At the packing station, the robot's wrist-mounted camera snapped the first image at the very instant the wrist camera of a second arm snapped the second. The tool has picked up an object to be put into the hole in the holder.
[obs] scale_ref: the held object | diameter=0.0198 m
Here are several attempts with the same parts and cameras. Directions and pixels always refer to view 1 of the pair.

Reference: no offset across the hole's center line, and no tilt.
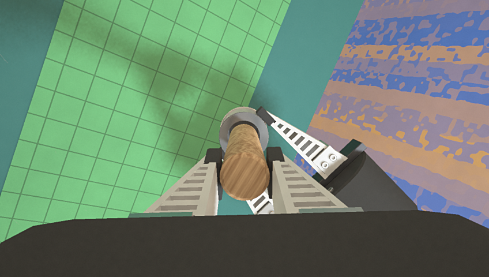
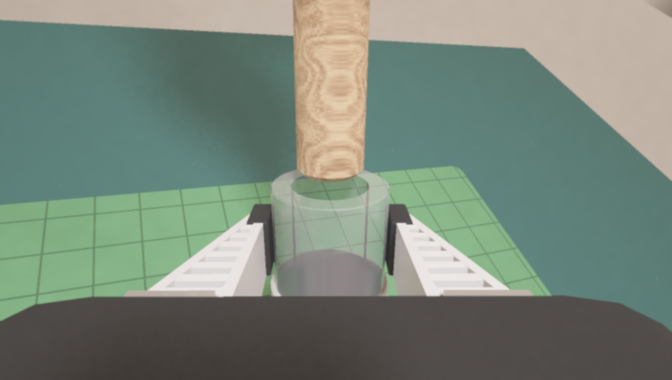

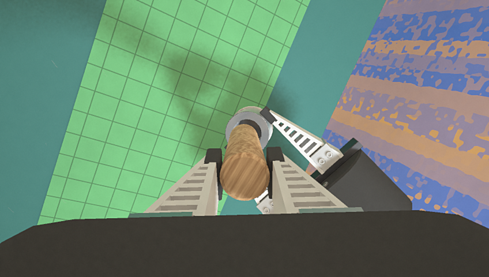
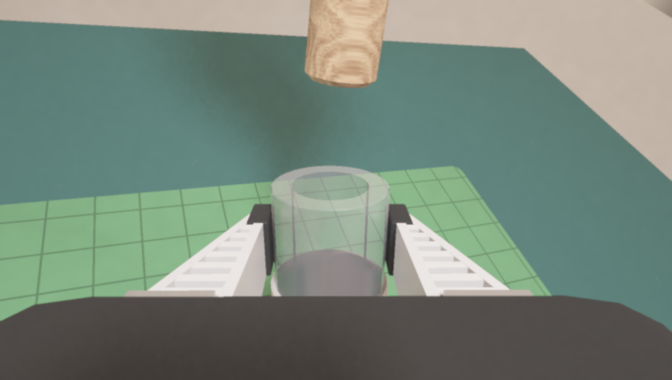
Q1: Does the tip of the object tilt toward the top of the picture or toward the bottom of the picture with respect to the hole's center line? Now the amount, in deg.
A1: 1° down
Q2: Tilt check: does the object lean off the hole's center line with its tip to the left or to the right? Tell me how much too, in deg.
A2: 8° left
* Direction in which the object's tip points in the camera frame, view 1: [-0.01, -0.17, 0.99]
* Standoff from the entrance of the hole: 31.0 mm
